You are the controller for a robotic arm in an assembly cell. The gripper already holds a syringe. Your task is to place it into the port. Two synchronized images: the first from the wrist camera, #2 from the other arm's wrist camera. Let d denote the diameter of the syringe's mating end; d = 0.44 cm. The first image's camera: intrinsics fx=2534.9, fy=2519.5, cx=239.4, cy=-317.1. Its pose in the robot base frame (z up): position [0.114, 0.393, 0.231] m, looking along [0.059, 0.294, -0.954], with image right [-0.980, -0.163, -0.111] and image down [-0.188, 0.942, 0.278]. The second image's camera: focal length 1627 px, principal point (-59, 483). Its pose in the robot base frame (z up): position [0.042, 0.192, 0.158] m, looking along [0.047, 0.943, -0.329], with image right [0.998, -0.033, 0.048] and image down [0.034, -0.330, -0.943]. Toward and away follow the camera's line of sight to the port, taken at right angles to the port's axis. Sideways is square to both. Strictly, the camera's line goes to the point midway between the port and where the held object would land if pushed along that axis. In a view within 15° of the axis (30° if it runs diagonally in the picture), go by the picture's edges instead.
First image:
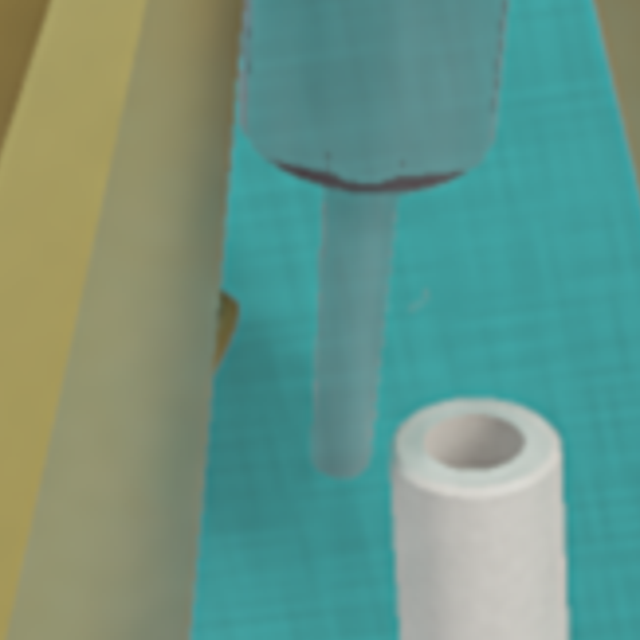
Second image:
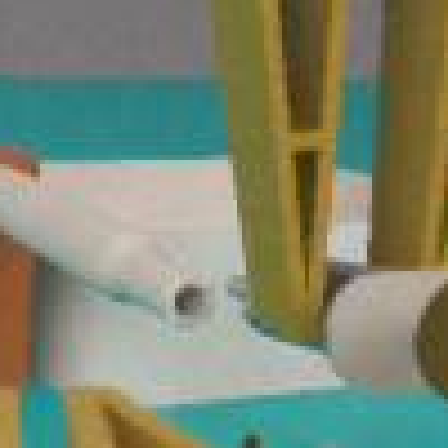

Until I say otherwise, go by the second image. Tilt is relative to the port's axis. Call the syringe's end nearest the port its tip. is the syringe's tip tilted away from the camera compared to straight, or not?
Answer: yes
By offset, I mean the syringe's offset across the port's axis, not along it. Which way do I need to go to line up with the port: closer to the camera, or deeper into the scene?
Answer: Closer to the camera.
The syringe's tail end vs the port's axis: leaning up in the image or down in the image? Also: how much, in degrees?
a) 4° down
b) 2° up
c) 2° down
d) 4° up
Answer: d
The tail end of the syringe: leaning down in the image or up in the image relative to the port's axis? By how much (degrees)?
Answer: 4° up
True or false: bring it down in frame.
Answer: True
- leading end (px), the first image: (340, 457)
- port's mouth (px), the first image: (474, 441)
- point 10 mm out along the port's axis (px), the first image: (467, 296)
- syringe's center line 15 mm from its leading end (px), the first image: (356, 257)
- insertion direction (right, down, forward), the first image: [0.07, 0.96, 0.27]
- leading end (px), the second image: (234, 285)
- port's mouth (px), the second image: (190, 301)
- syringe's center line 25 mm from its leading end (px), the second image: (281, 296)
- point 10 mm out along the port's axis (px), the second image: (212, 314)
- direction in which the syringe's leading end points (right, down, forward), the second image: [-0.14, -0.19, 0.97]
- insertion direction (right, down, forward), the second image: [-0.26, -0.33, 0.91]
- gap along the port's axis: 0.9 mm
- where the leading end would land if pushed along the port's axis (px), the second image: (231, 284)
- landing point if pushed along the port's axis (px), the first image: (341, 470)
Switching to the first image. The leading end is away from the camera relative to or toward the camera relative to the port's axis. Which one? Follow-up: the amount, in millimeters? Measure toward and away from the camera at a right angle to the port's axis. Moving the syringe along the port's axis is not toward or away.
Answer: 2.4 mm toward
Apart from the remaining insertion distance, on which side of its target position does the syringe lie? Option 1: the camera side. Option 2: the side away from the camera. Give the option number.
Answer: 1
